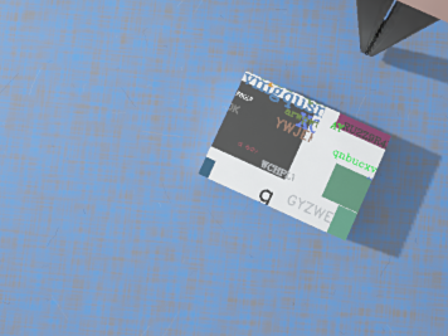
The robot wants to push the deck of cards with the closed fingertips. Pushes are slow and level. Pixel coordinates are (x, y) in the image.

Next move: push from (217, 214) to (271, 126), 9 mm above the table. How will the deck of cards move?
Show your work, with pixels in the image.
In the image, it goes mostly up.
The center of mass is at (294, 155).
The push's line passes left of the center of mass.
Pushing up, left of the center of mass, turns it clockwise.
Answer: It slides, and turns clockwise by about 35° (seen from above).
